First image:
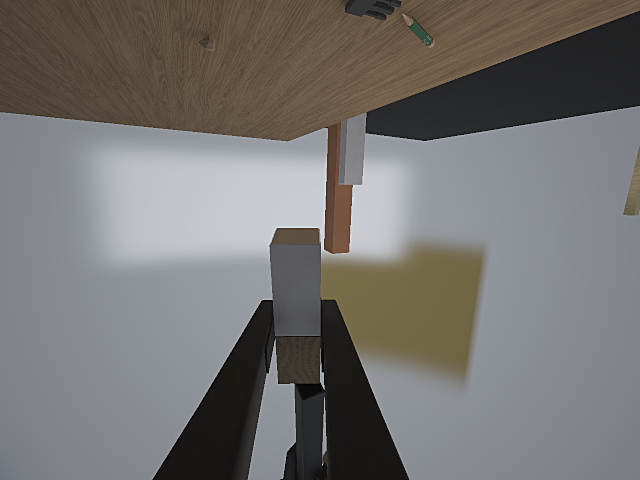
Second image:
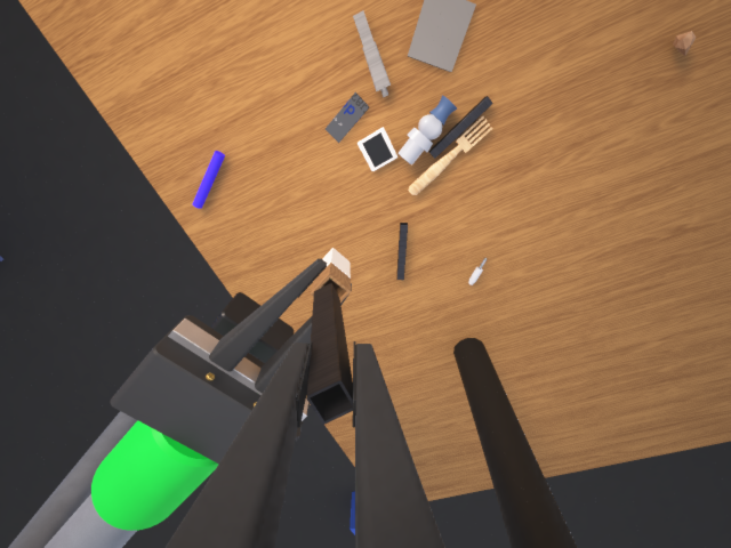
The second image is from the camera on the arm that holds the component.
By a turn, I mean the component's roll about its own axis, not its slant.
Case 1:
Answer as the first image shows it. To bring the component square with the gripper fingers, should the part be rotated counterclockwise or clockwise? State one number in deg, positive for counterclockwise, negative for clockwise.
27
